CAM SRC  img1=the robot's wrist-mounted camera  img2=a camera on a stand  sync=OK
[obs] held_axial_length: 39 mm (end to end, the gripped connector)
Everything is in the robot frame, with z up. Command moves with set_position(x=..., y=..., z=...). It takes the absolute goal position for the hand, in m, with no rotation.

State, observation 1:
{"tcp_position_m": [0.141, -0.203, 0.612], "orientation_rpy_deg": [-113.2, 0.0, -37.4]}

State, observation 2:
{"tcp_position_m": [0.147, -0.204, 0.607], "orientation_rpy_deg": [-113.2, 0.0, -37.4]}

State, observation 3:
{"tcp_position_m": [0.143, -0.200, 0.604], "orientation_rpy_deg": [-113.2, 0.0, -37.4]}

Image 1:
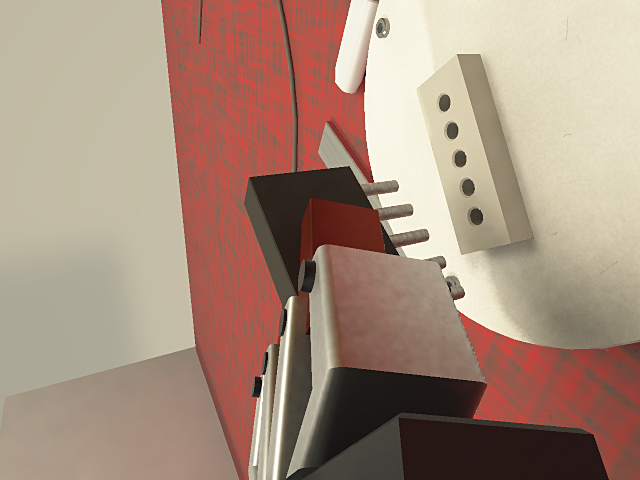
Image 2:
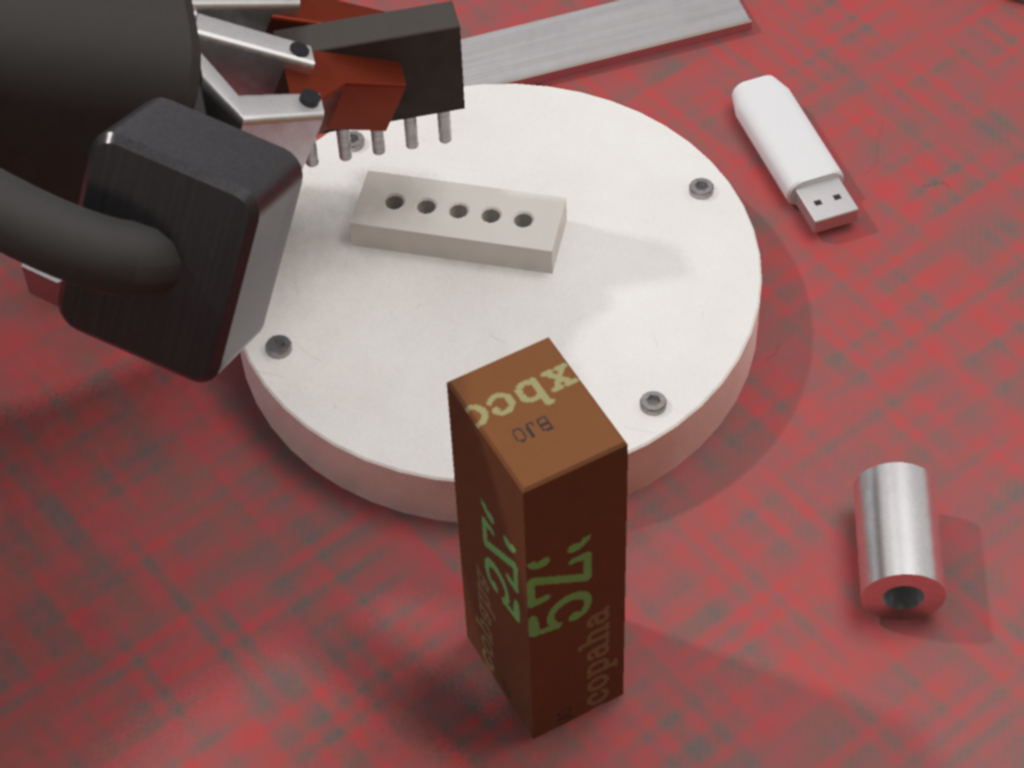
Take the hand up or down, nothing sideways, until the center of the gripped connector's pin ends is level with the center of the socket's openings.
set_position(x=0.143, y=-0.200, z=0.586)

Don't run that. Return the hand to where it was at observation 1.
set_position(x=0.141, y=-0.203, z=0.612)

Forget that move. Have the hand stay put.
set_position(x=0.143, y=-0.200, z=0.604)
